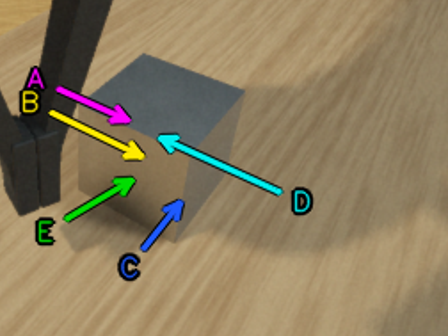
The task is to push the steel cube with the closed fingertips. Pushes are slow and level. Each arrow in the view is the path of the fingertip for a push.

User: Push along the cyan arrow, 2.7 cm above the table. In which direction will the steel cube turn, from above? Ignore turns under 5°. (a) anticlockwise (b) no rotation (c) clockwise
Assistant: c
